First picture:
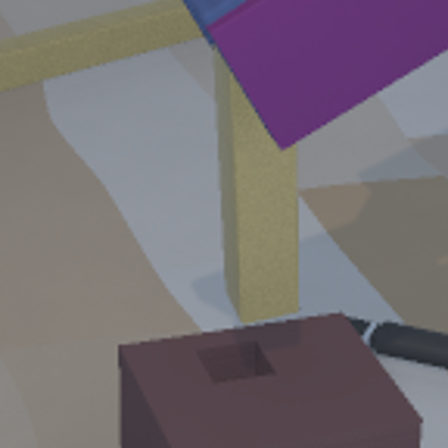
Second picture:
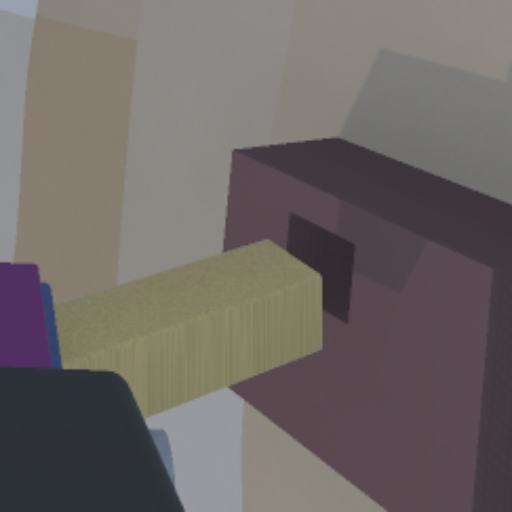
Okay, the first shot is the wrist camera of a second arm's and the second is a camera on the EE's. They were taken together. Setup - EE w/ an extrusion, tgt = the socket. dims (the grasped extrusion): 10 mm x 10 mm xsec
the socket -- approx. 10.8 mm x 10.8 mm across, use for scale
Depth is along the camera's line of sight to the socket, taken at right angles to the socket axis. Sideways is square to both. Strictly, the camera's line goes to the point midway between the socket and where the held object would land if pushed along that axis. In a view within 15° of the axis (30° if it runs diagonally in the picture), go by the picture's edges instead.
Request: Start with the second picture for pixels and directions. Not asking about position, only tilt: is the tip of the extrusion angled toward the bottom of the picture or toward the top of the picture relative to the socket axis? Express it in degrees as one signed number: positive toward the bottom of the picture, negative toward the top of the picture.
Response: -3

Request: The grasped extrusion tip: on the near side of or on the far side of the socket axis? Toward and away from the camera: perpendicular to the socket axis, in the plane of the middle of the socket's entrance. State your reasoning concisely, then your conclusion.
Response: The second picture: tip at (292, 292), socket at (317, 265)
The first picture: tip at (262, 299), socket at (235, 361)
Let g be the gap along the axis, d the offset away from the second picture's camera, and s the offset downward in the second picture
s ≈ 2.3 mm
In the second picture it looks 4.2 mm out along the axis: 0.65 g + 0.76 d - 0.01 s = 4.2
In the first picture it looks 10.2 mm out along the axis: 0.85 g - 0.42 d - 0.31 s = 10.2
Solving: g = 11.0 mm, d = -3.8 mm
Answer: Near side

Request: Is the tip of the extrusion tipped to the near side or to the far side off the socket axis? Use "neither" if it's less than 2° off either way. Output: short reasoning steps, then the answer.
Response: Tip at (292, 292)
30 mm back along its center line: (95, 361)
If it were straight, that would be at (114, 338)
The difference has a component of 26.9 px to the far side
At about 5.18 px/mm, that's 26.9 / 5.18 = 5.2 mm
Its back end leans asin(5.2 / 30) = 10° that way, so its tip points to the near side
Answer: Near side

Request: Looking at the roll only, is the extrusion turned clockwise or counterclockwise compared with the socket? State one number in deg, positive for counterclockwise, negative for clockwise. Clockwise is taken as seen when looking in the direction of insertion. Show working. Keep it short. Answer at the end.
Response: Across its tip, its midline runs from (292, 329) to (292, 255)
Matched to the socket, that would run from (292, 330) to (291, 255)
So it's rolled about 1° clockwise
Answer: -1

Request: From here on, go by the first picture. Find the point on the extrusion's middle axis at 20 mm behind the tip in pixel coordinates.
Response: (258, 200)

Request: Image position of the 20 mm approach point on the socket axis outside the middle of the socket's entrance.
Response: (237, 254)

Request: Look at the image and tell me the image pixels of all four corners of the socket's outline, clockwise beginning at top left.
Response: (194, 350), (255, 340), (276, 373), (213, 383)

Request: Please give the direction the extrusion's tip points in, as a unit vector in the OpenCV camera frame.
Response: [-0.01, 0.74, 0.67]

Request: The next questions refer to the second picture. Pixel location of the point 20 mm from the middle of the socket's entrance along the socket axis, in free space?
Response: (217, 289)

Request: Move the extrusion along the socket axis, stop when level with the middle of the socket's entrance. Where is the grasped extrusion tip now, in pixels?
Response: (345, 279)

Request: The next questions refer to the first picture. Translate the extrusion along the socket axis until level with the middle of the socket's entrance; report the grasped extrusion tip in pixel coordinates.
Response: (260, 356)

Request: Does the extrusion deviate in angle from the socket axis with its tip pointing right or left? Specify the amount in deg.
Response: 3° right

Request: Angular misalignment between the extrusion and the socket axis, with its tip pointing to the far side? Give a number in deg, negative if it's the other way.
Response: +10

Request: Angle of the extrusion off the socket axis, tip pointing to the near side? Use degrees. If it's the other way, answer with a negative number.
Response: -10

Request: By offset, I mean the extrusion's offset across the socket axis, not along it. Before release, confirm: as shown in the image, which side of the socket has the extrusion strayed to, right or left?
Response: Right

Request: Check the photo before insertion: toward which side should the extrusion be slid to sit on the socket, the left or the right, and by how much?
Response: The left, 4.2 mm
